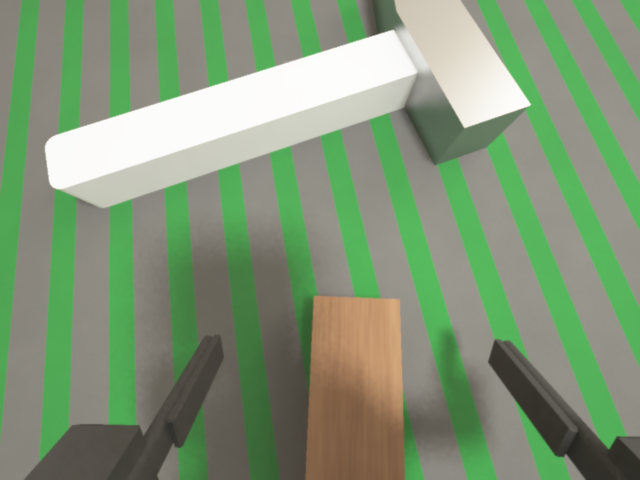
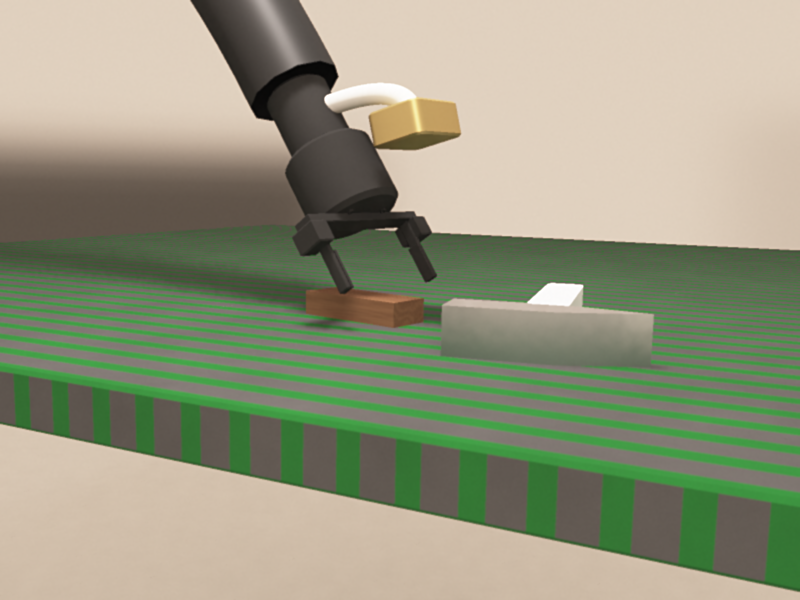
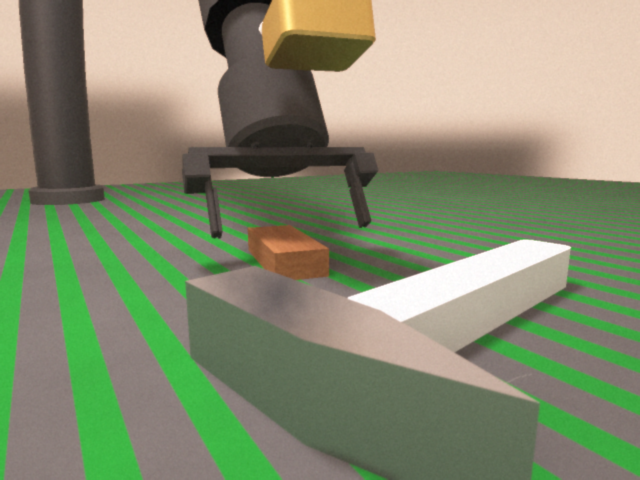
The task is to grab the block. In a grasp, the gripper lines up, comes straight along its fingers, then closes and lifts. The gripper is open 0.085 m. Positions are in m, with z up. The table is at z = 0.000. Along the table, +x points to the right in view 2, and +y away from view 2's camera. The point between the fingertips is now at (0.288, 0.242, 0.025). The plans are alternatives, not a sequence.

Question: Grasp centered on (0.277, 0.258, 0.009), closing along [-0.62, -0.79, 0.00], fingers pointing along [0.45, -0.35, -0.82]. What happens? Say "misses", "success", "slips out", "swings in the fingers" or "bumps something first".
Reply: success

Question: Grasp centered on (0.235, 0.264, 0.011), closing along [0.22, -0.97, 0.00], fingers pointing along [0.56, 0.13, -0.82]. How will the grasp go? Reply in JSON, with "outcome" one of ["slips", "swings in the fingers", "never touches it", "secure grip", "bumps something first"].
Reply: {"outcome": "slips"}

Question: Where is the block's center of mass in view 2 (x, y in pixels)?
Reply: (363, 306)

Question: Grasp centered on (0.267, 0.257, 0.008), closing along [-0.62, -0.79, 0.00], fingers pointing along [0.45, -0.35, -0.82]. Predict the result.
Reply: It's held firmly, and lifts cleanly.

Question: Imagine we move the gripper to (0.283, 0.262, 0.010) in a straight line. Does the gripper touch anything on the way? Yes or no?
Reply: No

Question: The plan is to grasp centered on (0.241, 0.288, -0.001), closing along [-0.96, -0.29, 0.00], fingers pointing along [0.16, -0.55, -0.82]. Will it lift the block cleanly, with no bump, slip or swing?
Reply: No
